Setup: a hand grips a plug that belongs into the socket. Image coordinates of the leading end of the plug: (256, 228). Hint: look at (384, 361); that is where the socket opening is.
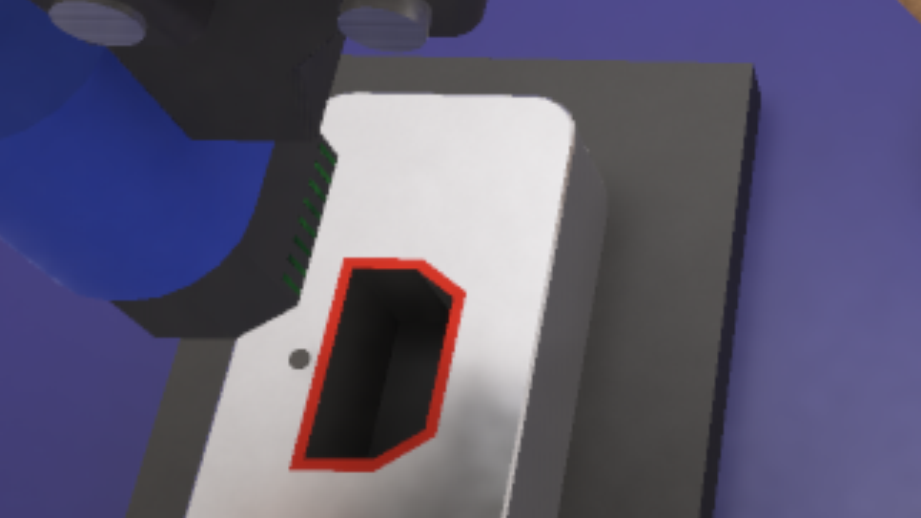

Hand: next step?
It's lined up and straight, so guide it straight in.
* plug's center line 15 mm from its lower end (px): (174, 142)
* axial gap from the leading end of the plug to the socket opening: 31.5 mm
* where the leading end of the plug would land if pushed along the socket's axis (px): (384, 362)
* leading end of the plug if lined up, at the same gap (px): (256, 227)
